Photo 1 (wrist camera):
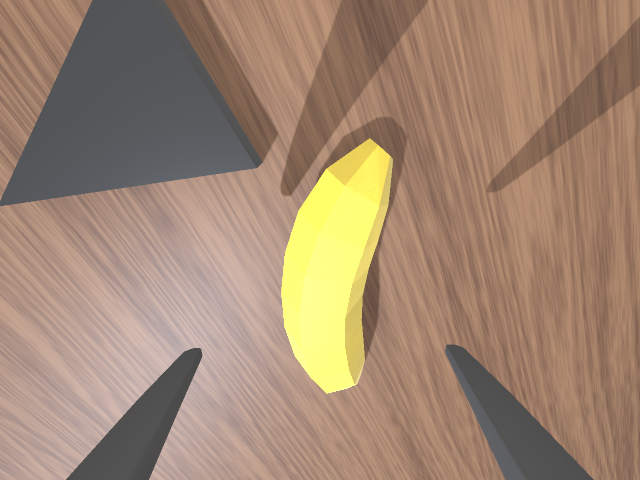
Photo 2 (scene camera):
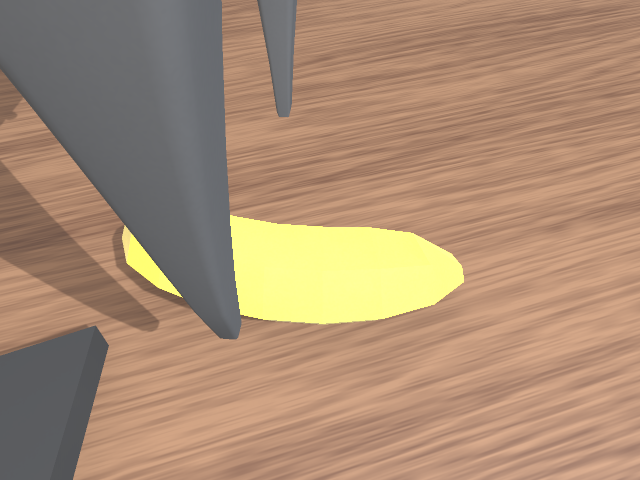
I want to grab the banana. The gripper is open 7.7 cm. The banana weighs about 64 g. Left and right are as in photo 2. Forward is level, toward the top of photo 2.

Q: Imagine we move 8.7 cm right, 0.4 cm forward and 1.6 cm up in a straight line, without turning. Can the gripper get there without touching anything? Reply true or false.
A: true
